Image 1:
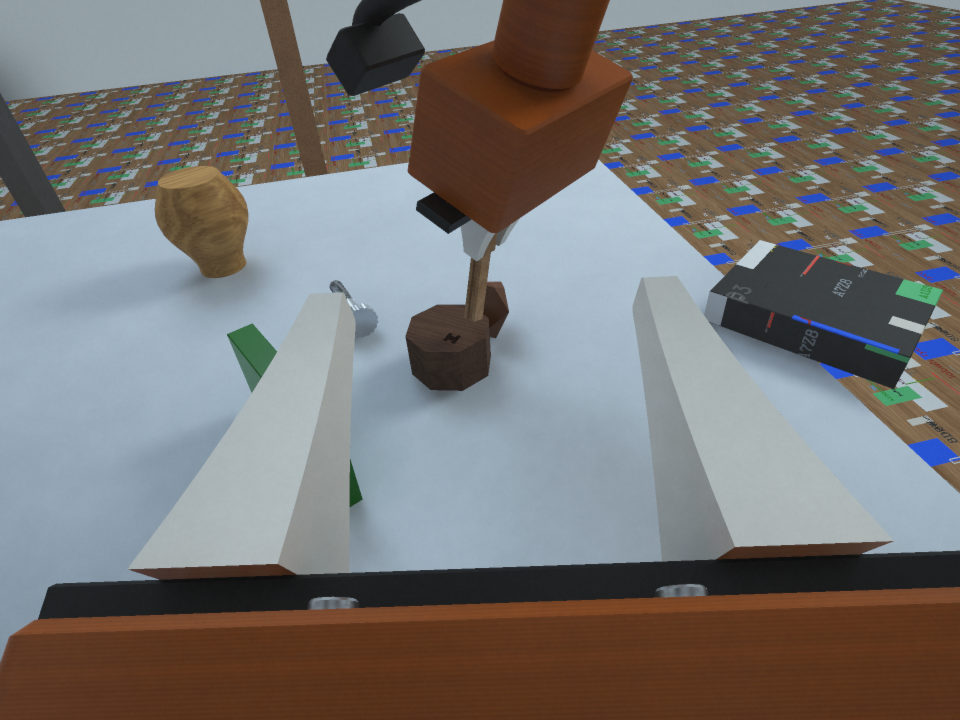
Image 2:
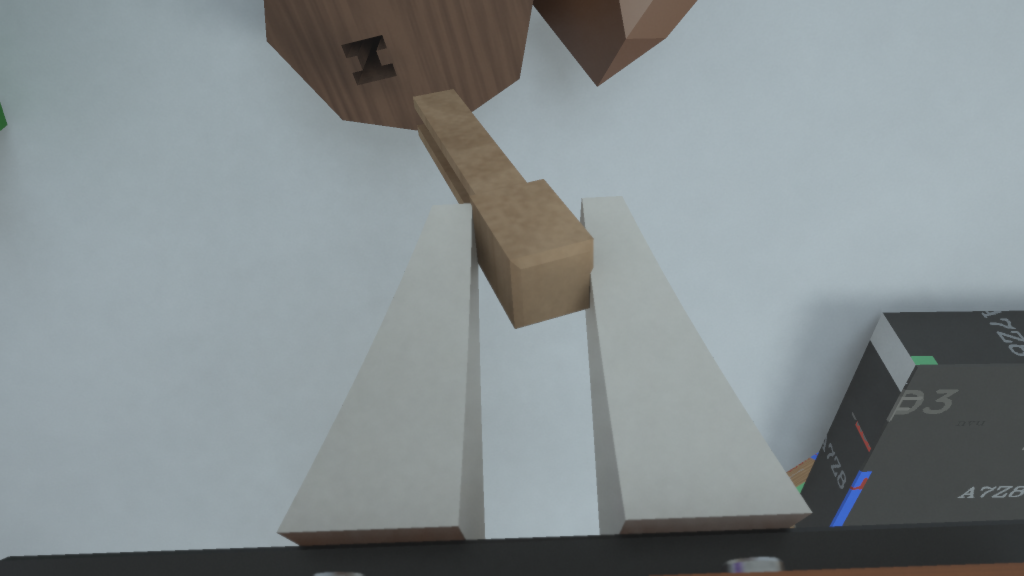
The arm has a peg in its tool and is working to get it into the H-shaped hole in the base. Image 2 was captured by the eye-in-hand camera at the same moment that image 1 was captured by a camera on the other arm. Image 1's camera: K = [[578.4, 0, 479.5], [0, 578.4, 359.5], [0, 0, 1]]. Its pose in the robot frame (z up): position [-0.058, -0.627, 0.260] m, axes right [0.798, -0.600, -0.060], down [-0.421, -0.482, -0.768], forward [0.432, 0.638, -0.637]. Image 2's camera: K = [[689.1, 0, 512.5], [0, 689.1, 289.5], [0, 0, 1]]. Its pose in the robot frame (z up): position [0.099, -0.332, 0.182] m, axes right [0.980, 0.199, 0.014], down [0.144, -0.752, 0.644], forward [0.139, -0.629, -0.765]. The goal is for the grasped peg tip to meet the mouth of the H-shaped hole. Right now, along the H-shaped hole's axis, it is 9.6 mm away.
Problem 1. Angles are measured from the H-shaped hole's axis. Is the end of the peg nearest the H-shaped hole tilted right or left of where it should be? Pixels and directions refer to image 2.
left
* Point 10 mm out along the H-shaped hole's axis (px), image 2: (361, 81)
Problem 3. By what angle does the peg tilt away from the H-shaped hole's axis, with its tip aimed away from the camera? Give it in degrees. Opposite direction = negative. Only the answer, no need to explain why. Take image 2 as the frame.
+9
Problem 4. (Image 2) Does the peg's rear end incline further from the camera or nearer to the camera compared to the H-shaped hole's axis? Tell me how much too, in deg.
Nearer, 9°
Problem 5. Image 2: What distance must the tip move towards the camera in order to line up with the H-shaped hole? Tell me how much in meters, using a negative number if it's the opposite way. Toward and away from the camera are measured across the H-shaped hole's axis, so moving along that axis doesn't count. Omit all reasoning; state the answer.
+0.0016
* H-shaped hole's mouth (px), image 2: (369, 60)
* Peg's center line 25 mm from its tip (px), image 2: (474, 169)
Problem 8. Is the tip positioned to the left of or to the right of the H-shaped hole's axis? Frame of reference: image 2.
Right
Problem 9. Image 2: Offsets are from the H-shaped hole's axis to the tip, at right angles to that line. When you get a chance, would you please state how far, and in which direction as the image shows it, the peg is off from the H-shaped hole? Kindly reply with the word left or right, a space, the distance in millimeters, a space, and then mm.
right 14.5 mm
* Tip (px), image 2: (435, 112)
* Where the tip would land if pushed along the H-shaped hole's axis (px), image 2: (439, 91)
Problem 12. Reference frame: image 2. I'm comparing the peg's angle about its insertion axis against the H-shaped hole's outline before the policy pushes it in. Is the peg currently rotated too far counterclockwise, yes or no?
No.
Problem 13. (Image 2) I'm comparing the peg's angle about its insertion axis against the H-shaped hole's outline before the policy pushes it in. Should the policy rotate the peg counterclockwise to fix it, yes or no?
Yes.
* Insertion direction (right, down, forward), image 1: [0.06, 0.77, 0.64]
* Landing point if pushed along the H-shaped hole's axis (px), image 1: (474, 331)
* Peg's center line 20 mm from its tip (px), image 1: (477, 286)
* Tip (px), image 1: (473, 318)
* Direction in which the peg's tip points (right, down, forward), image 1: [-0.12, 0.91, 0.40]
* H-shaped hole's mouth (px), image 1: (451, 338)
